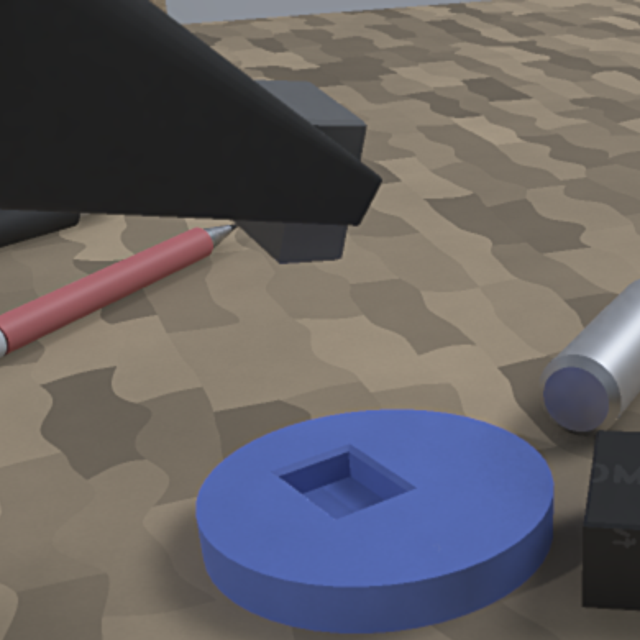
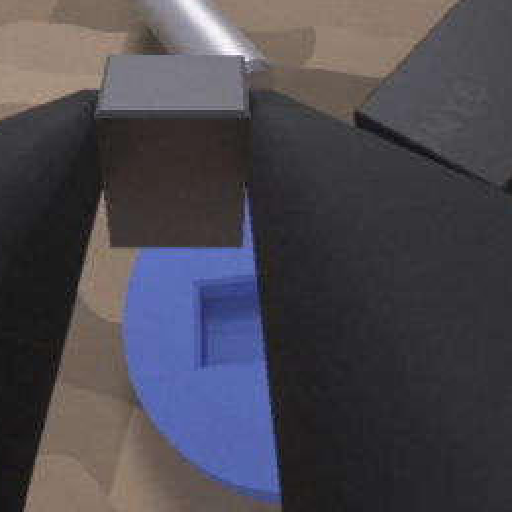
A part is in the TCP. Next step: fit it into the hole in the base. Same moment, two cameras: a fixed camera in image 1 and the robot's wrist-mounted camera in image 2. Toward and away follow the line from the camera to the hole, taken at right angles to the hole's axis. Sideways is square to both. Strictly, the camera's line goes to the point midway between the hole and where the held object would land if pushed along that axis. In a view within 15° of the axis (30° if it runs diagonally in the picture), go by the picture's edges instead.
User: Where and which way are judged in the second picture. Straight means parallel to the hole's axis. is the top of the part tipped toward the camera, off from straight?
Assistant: no
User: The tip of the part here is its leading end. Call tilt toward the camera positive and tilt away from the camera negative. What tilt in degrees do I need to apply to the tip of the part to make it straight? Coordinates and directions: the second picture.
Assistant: -5°
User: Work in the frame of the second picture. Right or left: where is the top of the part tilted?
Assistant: right
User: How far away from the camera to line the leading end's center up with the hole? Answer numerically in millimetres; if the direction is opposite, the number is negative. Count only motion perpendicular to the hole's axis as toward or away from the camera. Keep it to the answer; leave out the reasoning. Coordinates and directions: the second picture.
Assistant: +3.5
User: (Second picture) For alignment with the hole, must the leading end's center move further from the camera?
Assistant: Yes
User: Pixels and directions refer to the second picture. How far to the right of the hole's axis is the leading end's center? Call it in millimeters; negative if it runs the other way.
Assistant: -4.8
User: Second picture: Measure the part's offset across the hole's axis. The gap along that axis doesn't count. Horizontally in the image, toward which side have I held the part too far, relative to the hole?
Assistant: The left.
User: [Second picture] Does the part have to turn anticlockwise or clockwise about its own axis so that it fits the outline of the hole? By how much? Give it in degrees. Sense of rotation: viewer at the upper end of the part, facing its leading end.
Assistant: 0°
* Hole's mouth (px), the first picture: (342, 479)
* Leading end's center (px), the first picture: (283, 240)
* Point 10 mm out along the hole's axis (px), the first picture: (338, 432)
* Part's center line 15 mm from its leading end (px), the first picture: (297, 155)
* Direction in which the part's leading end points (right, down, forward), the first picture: [-0.25, 0.81, 0.54]
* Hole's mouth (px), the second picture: (253, 317)
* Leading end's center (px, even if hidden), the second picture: (178, 216)
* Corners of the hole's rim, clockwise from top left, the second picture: (198, 284), (304, 272), (314, 353), (199, 364)
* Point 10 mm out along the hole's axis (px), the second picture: (244, 294)
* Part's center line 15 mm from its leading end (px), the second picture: (175, 137)
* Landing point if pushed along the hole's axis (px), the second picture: (237, 344)
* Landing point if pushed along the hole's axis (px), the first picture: (310, 481)
